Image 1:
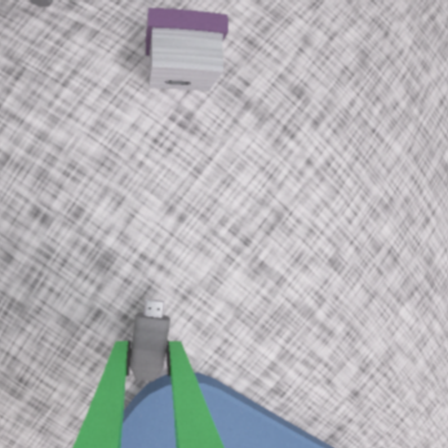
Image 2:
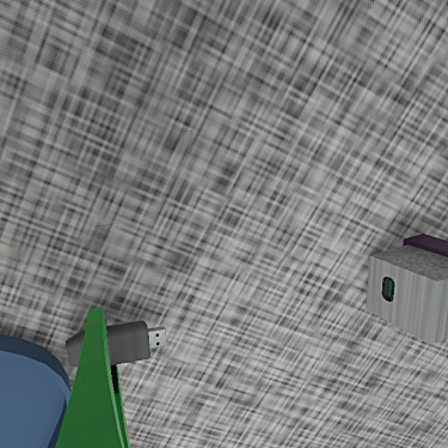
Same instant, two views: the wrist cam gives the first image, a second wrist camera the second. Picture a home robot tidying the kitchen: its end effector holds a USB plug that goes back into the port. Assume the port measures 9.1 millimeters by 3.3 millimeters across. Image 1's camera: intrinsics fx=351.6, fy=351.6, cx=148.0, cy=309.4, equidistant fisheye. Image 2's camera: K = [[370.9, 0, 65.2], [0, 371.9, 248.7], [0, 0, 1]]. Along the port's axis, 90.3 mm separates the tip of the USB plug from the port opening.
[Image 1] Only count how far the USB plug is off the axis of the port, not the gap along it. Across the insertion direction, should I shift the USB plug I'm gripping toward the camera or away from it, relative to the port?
I should shift it away from the camera.
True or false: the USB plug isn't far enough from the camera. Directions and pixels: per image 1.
True
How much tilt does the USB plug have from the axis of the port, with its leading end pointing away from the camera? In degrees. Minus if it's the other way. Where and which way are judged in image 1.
-1
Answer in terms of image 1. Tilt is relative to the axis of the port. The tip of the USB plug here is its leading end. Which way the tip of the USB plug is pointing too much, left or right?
It points too much to the right.
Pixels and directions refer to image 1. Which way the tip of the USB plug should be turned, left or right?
It should be turned to the left.
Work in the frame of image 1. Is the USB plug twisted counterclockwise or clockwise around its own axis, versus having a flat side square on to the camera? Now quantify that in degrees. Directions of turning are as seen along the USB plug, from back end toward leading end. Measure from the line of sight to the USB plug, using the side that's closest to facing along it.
Unclear from this view: probably between 28° clockwise and 3° counterclockwise. A closer look or another angle would help.
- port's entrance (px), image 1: (178, 82)
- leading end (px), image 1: (155, 300)
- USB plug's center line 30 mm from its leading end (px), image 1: (146, 364)
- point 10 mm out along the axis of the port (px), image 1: (177, 105)
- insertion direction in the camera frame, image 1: [0.01, -0.95, -0.30]
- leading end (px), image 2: (165, 336)
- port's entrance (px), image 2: (388, 289)
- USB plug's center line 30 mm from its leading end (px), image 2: (86, 349)
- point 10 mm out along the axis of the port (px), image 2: (364, 296)
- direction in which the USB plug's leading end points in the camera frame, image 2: [0.99, -0.16, 0.05]
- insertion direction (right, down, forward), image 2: [0.97, -0.26, 0.03]
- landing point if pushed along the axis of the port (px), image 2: (392, 272)
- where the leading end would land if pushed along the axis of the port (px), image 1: (158, 80)
